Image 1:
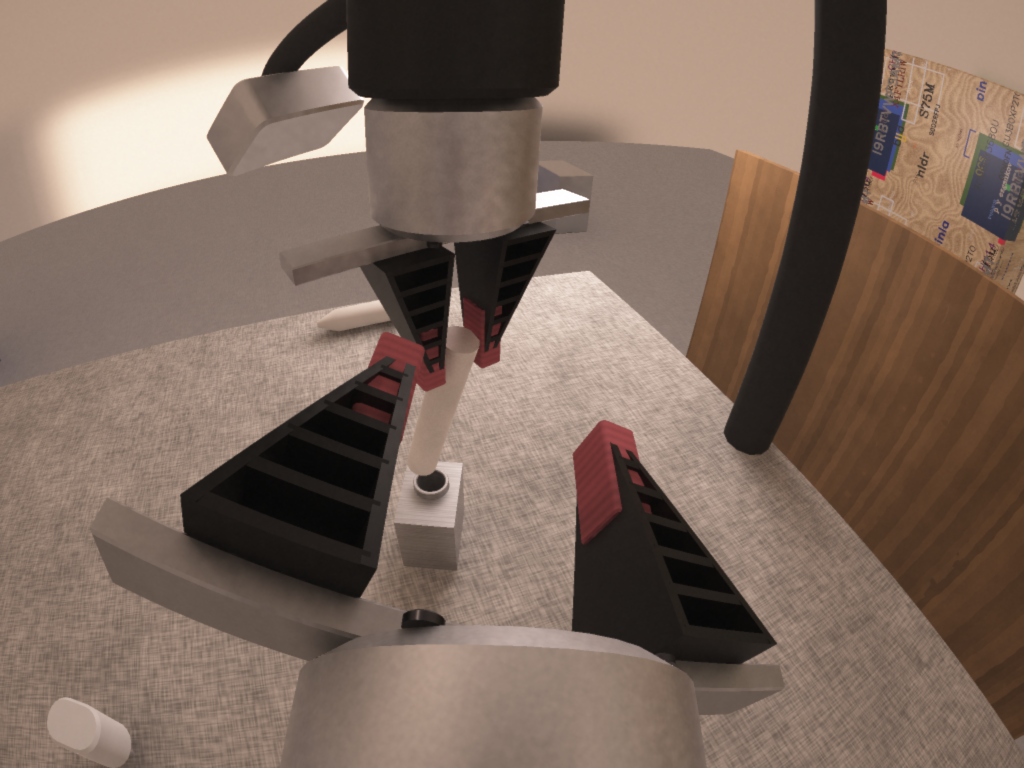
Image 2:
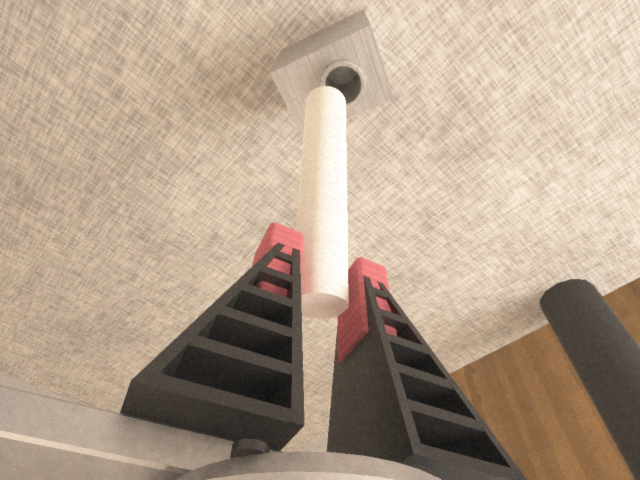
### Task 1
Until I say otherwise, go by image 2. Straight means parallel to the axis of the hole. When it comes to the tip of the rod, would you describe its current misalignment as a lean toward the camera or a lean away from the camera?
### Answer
Toward
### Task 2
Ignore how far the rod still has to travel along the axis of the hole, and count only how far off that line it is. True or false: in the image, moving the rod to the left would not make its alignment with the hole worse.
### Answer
False
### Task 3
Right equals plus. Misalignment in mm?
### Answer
-7.3 mm
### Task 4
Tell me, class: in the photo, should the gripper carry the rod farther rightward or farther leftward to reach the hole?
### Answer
It should carry it farther rightward.
